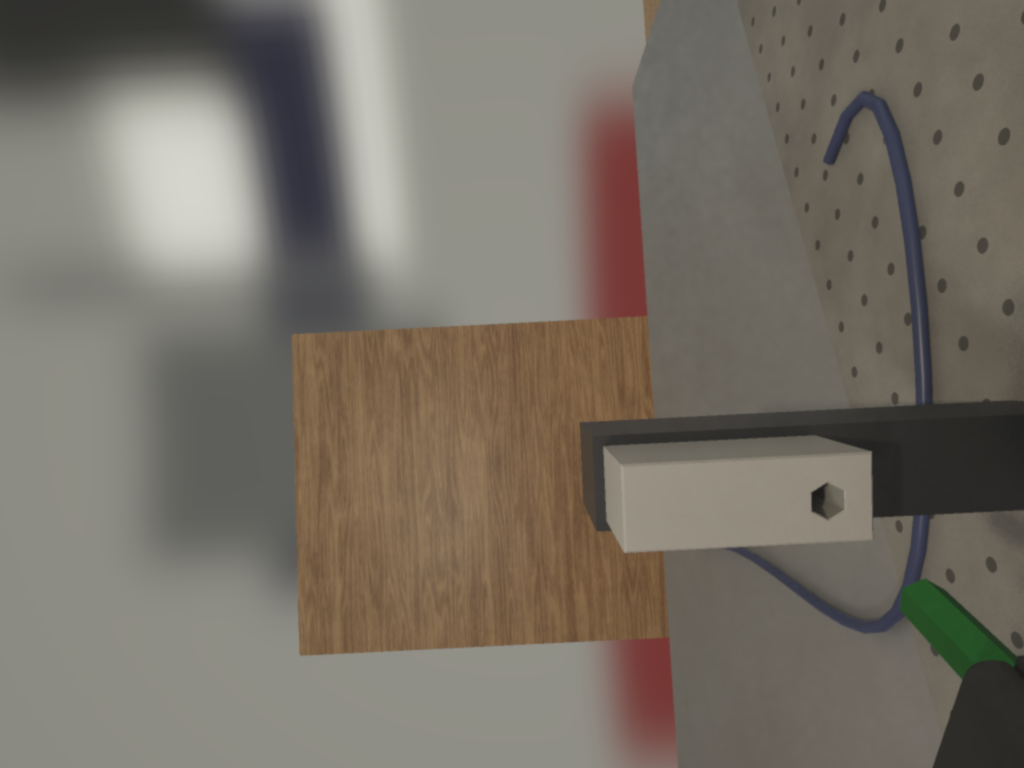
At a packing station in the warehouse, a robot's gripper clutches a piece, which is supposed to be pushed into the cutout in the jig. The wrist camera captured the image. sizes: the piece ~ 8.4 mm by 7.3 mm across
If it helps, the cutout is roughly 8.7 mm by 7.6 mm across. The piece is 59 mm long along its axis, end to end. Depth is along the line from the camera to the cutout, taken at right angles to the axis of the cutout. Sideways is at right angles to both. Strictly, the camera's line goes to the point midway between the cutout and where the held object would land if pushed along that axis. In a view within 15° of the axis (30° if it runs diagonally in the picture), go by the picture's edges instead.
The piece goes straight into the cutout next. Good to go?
No. Tilt the piece's tail end 10 degrees up in the image, pivoting on its tip. Turn it 3 degrees counterclockwise, as seen from its tail end. Shift the piece 8.4 mm up in the image and 5.1 mm closer to the camera. Then push it straight in.
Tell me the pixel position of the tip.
[922, 599]
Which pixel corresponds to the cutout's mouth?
[828, 501]
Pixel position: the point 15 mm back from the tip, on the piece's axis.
[970, 648]
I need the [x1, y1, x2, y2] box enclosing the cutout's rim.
[812, 483, 845, 518]
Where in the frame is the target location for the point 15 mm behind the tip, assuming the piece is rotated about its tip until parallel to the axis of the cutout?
[981, 635]
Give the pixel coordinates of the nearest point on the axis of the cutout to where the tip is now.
[921, 546]
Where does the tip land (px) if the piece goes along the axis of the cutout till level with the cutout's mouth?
[829, 543]
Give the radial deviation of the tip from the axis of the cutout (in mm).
9.8 mm
